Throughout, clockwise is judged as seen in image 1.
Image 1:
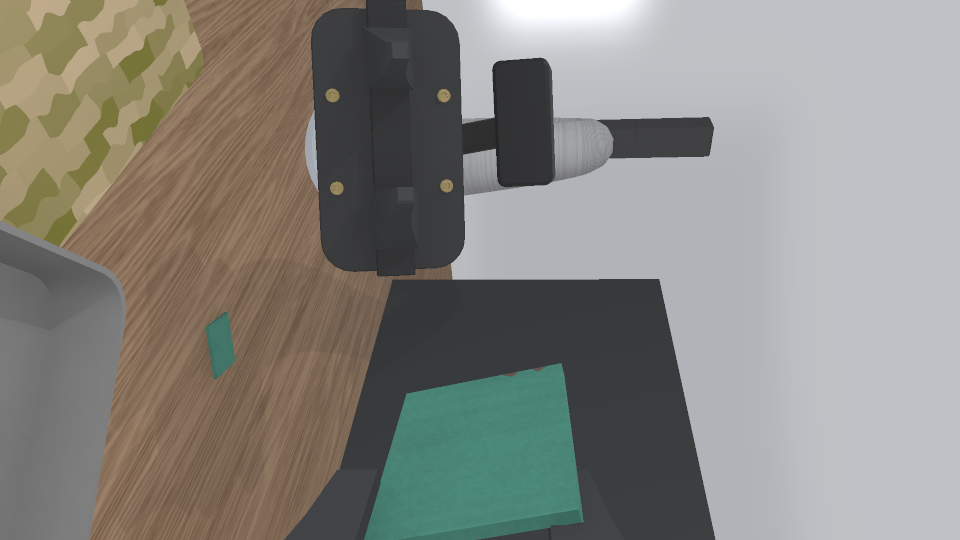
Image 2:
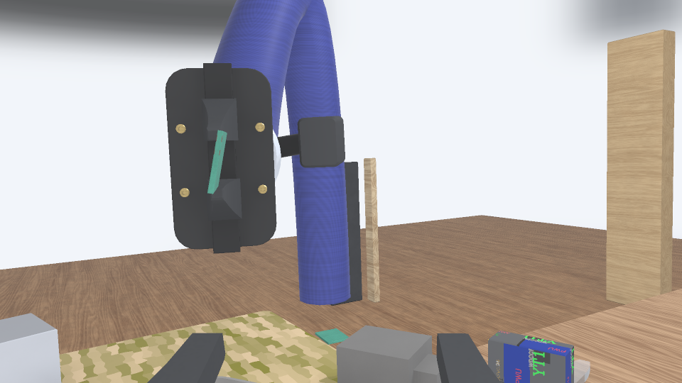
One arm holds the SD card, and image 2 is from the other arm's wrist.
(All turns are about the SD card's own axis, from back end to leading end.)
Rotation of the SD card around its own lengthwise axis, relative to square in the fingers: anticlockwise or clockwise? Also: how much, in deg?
anticlockwise, 12 degrees
